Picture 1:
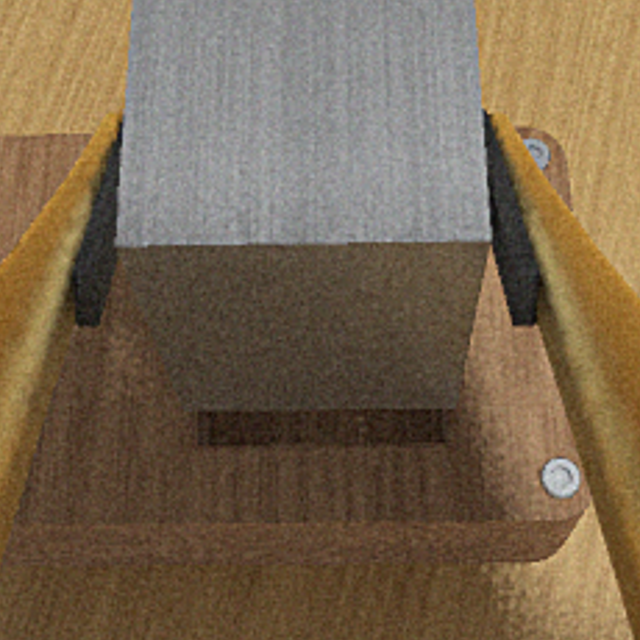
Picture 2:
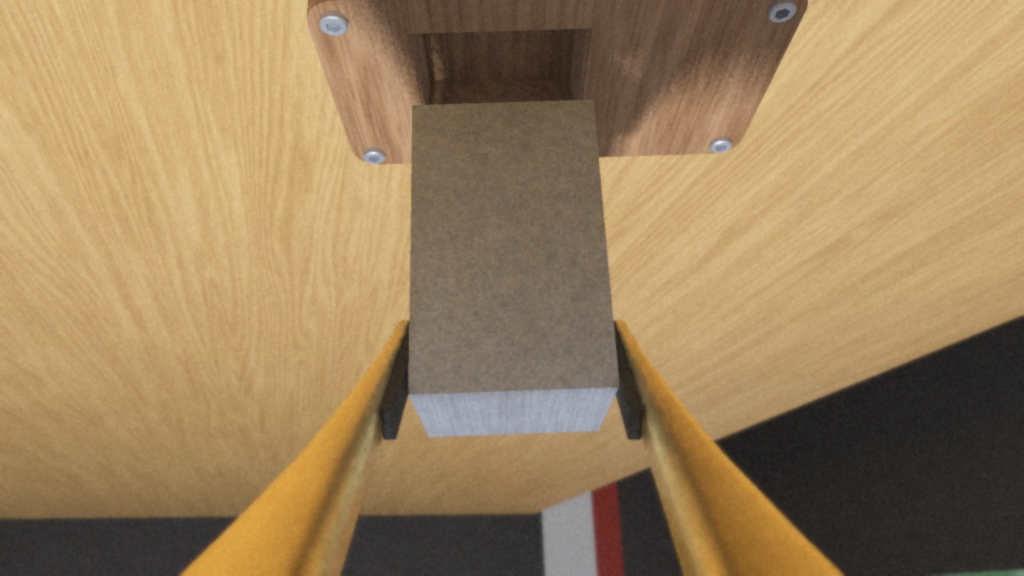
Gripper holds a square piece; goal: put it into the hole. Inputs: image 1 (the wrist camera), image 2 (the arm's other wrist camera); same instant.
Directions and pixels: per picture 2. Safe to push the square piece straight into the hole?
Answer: Yes. It's lined up and straight, so guide it straight in.
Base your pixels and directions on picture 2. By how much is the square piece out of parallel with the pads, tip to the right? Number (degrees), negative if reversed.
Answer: -2
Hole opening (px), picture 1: [322, 319]
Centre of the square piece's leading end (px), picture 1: [318, 280]
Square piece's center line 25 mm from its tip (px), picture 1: [313, 208]
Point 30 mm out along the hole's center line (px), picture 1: [315, 243]
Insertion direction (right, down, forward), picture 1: [0.04, 0.49, 0.87]
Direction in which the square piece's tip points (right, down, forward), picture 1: [0.04, 0.49, 0.87]
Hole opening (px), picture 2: [501, 87]
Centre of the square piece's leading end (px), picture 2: [503, 151]
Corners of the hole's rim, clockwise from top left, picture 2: [412, 36], [587, 31], [574, 129], [429, 134]
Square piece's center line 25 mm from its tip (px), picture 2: [507, 255]
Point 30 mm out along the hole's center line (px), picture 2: [505, 205]
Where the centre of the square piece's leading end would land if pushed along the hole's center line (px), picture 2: [501, 87]
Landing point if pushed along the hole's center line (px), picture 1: [322, 319]
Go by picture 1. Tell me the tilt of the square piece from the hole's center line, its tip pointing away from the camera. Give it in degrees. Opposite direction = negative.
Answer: 0
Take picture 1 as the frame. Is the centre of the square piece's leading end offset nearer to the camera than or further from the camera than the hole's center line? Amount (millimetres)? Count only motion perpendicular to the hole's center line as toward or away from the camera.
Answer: 0 mm
